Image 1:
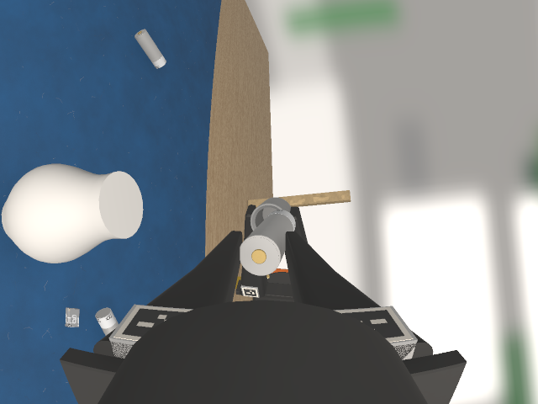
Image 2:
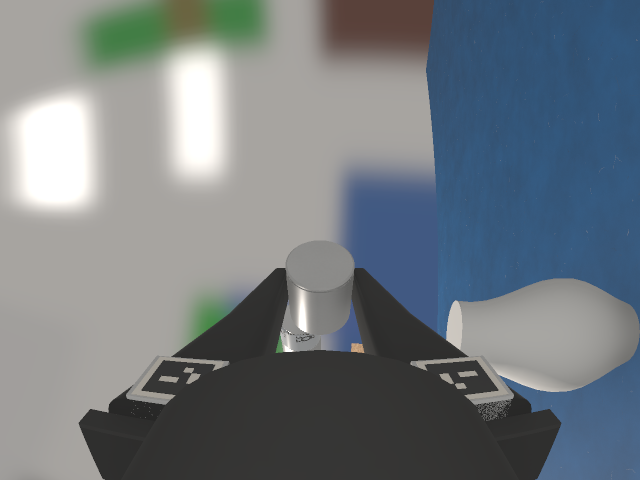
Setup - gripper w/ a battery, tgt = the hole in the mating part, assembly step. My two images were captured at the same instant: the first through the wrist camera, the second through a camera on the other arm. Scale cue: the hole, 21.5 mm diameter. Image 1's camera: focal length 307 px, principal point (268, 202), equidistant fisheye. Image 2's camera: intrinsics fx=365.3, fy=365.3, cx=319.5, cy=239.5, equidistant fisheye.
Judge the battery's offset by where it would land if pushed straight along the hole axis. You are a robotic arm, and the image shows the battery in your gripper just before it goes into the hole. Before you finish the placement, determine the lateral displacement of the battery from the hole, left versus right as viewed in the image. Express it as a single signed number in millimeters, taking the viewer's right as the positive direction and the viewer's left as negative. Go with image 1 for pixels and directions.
+10.1 mm
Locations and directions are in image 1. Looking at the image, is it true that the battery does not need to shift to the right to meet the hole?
Yes
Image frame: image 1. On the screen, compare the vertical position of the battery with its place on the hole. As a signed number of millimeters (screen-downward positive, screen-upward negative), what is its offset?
-0.9 mm
